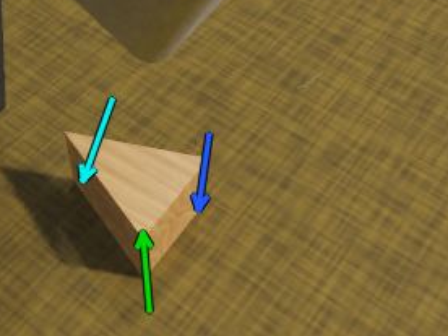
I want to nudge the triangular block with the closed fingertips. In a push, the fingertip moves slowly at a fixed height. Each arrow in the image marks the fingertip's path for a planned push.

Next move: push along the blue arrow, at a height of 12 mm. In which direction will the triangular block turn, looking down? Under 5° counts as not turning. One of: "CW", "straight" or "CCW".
CW

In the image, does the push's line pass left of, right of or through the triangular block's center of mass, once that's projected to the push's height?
Right of it

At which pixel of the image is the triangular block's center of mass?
[138, 198]

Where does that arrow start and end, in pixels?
From [209, 134] to [198, 209]
